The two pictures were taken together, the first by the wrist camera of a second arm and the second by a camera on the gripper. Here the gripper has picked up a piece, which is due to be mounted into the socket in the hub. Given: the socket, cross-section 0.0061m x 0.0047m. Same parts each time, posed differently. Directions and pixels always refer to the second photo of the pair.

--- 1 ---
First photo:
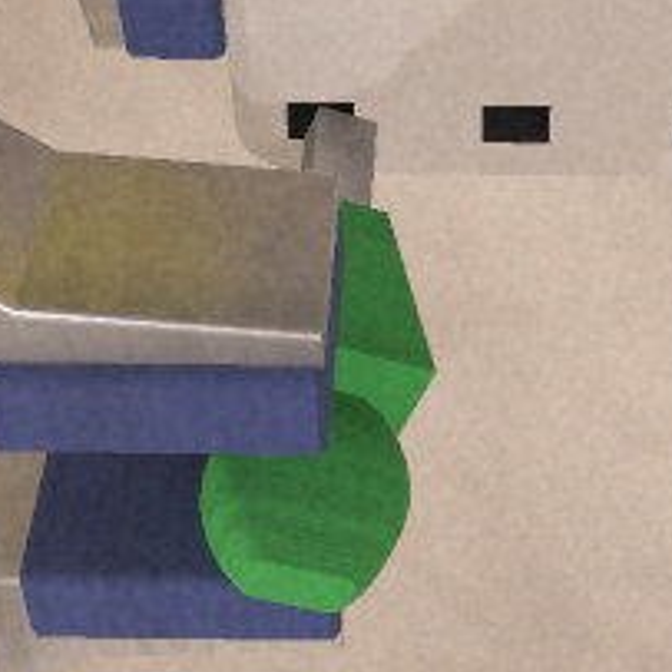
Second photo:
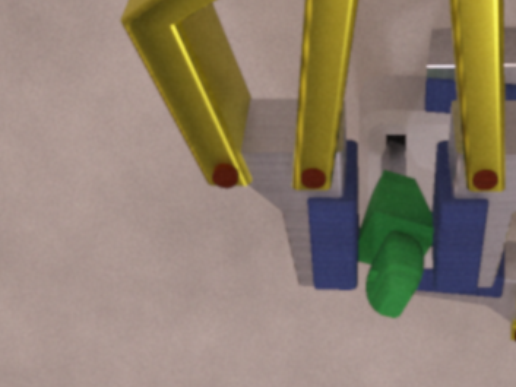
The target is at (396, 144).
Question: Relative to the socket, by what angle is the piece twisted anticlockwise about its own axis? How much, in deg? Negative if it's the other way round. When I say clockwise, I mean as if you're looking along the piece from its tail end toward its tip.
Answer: -21
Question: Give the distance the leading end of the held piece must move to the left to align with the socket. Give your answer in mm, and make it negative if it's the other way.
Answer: -0.7
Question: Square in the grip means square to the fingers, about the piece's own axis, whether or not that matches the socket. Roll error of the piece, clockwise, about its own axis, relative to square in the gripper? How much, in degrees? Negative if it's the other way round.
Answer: 21
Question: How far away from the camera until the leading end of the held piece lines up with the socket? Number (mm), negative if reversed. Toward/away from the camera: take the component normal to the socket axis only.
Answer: -1.8
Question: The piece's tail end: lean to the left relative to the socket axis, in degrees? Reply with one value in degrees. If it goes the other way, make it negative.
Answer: 0
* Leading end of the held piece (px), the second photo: (393, 151)

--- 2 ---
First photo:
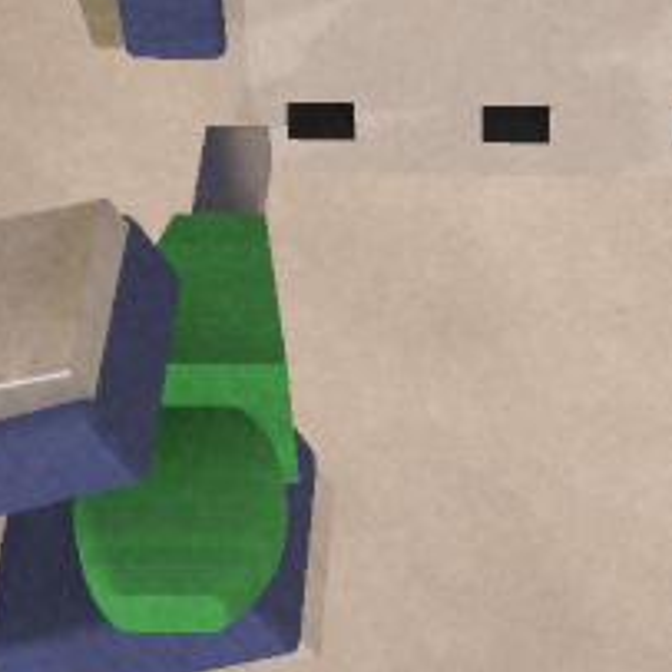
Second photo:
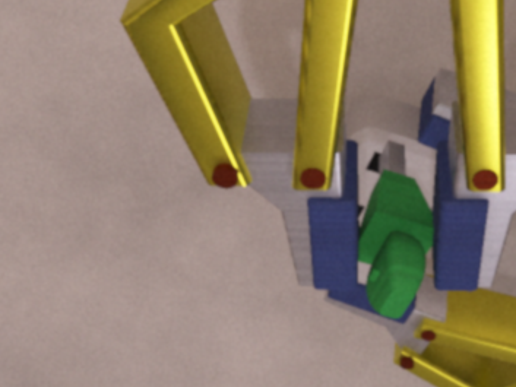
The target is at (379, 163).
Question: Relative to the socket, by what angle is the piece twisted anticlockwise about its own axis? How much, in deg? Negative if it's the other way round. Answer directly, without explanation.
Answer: 1
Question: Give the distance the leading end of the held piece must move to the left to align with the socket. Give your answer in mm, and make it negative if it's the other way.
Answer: 3.1
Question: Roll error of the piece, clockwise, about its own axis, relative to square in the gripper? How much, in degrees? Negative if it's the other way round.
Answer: 22
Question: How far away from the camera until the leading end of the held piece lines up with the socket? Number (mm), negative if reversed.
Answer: 6.2
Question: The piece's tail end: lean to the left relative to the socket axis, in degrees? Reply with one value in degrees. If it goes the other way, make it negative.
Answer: 0
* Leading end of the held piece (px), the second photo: (391, 150)

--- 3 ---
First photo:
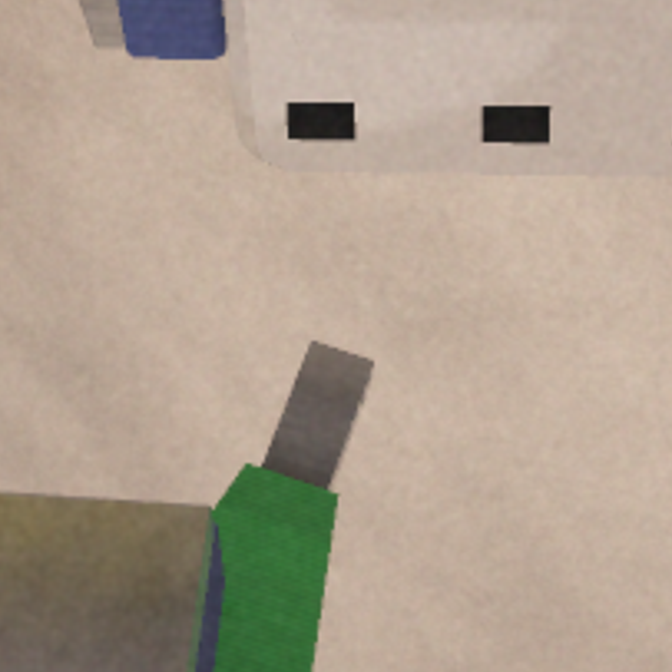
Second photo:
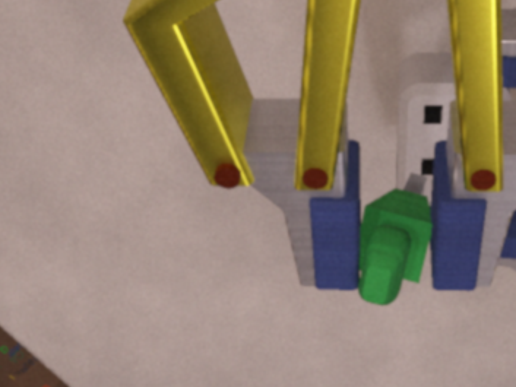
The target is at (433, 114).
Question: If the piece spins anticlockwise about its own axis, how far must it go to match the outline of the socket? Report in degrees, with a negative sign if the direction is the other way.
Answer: 8
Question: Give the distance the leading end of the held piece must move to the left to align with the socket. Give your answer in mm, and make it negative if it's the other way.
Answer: -4.9
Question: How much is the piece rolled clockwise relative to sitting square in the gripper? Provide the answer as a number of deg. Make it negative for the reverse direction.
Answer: 10
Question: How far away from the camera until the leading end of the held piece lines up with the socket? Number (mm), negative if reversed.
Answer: -2.9
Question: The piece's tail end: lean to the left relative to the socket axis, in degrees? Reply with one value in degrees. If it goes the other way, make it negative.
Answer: 10
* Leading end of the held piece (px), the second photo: (416, 184)

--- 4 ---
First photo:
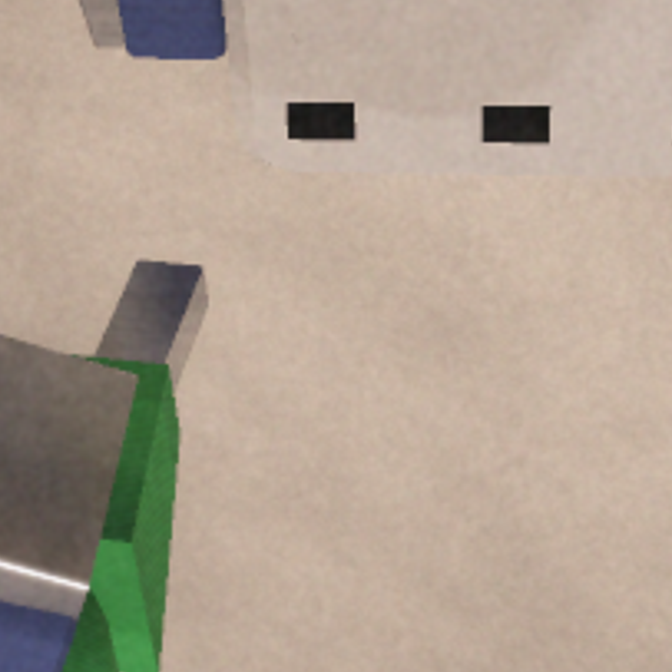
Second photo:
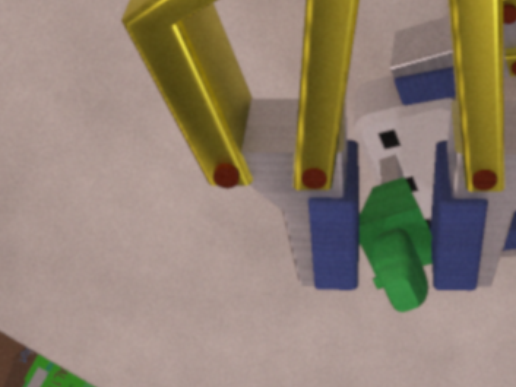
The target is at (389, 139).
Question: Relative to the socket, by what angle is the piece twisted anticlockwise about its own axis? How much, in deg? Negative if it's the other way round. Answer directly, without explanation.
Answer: 3
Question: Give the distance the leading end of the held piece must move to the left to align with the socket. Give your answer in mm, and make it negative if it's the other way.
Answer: 0.3
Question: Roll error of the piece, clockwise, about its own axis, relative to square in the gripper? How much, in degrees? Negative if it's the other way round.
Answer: -20
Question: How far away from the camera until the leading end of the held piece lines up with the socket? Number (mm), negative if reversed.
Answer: 10.4
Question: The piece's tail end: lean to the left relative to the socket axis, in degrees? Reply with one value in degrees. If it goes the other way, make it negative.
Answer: -2
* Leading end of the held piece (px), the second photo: (391, 165)

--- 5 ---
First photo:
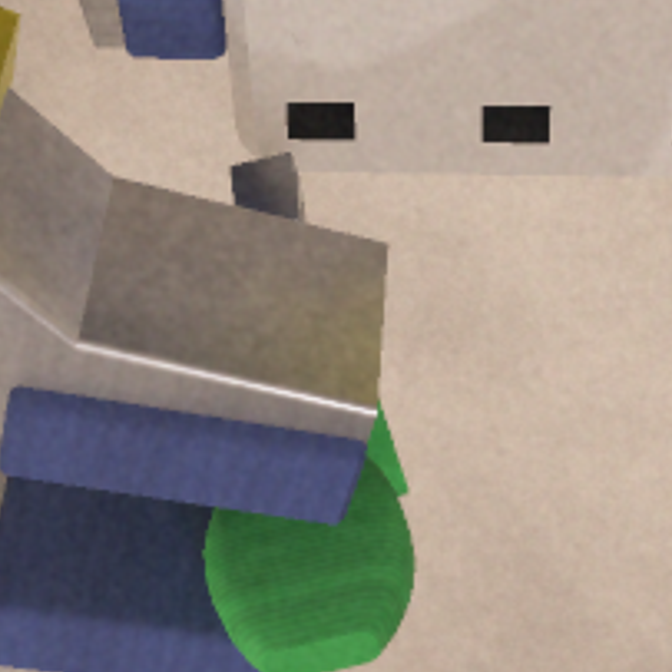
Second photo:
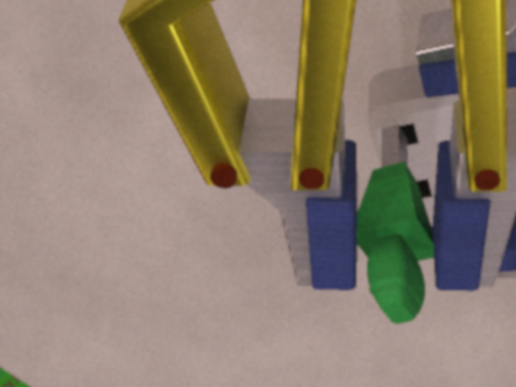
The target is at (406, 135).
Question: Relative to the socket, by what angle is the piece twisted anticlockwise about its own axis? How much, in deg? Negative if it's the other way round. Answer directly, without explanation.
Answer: 9
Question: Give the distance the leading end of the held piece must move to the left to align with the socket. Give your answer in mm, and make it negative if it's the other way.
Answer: -2.8
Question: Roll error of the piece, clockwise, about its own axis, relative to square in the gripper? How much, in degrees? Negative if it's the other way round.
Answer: -23
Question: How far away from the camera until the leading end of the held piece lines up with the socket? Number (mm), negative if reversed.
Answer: 4.2
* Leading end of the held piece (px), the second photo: (394, 133)
